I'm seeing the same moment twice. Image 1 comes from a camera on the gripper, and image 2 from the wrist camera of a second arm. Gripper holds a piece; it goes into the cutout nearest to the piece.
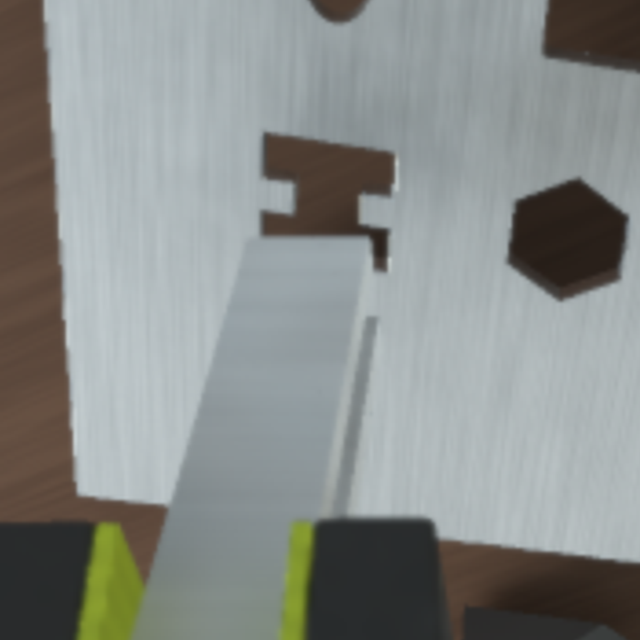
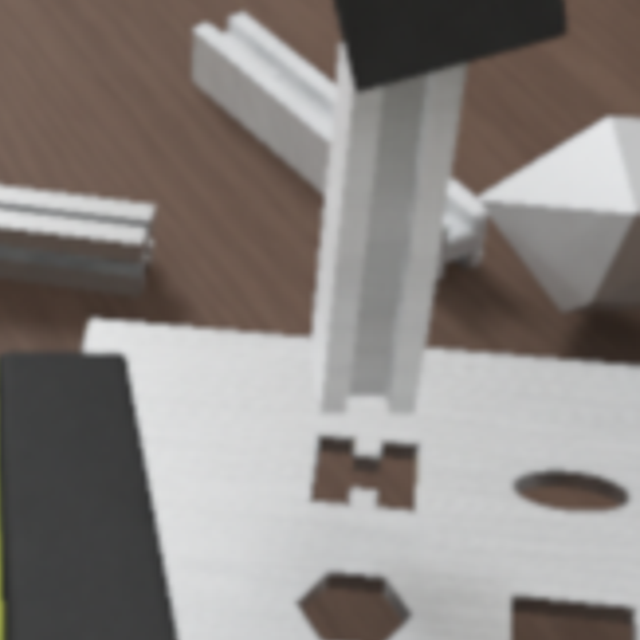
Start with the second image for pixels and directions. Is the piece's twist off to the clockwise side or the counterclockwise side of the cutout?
counterclockwise

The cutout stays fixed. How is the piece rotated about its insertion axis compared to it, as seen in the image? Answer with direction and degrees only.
counterclockwise 9.6 degrees

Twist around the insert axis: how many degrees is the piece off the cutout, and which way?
9.6°, counterclockwise

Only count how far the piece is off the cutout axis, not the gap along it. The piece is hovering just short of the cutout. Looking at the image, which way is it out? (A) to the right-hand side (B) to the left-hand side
B
